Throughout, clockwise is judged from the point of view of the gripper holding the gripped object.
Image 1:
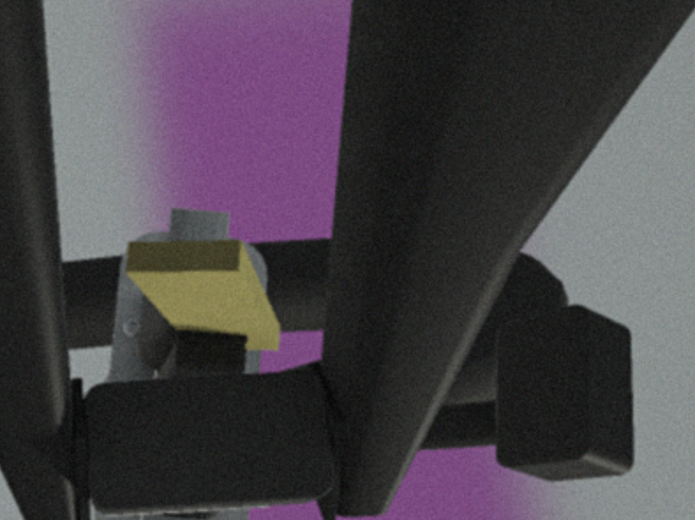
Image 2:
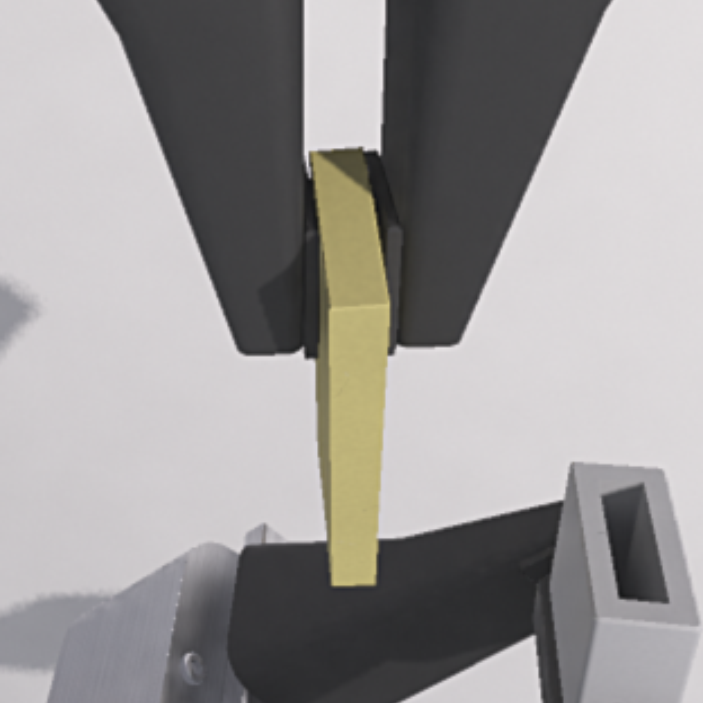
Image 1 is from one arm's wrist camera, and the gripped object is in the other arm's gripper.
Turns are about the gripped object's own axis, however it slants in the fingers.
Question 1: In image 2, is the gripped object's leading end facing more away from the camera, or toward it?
away
